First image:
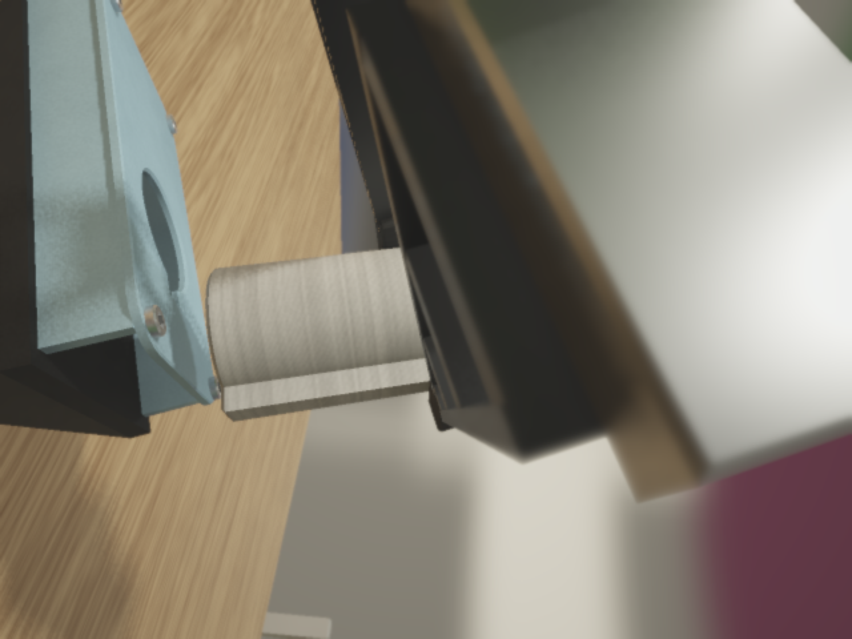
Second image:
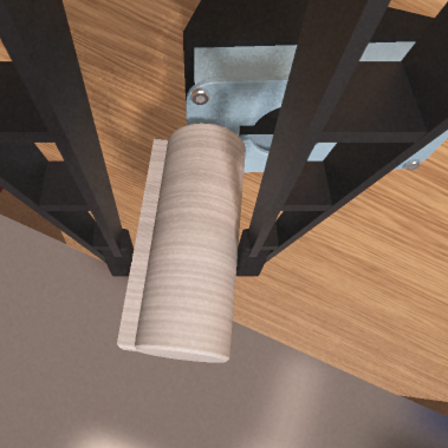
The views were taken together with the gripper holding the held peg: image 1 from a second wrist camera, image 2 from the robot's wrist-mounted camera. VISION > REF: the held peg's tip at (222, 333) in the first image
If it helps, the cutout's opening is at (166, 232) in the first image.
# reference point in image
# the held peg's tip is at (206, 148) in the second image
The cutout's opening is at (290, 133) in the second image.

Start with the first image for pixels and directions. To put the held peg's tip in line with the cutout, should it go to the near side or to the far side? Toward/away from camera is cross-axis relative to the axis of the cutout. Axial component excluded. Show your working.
The first image: tip at (222, 333), cutout at (166, 232)
The second image: tip at (206, 148), cutout at (290, 133)
Let g be the gap along the axis, d the offset away from the first image's camera, and s the offset downward in the first image
s ≈ 28.0 mm
In the first image it looks 5.3 mm out along the axis: 0.98 g + 0.19 d - 0.02 s = 5.3
In the second image it looks -1.0 mm out along the axis: 0.8 g + 0.59 d + 0.15 s = -1.0
Solving: g = 10.4 mm, d = -23.0 mm
Answer: far side
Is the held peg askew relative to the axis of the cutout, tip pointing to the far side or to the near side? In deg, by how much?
far side, 4°
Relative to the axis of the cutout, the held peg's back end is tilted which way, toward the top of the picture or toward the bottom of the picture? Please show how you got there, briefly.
Tip at (222, 333)
30 mm back along its center line: (347, 317)
If it were straight, that would be at (344, 304)
The difference has a component of 12.3 px toward the bottom of the picture
At about 3.96 px/mm, that's 12.3 / 3.96 = 3.1 mm
Its back end leans asin(3.1 / 30) = 6° that way, so its tip points toward the top of the picture
Answer: down
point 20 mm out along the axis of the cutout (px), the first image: (242, 217)
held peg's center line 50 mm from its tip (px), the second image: (192, 264)
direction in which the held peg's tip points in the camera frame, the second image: [0.12, -0.93, 0.34]
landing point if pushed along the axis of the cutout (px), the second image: (205, 127)
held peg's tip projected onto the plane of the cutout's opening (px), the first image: (177, 344)
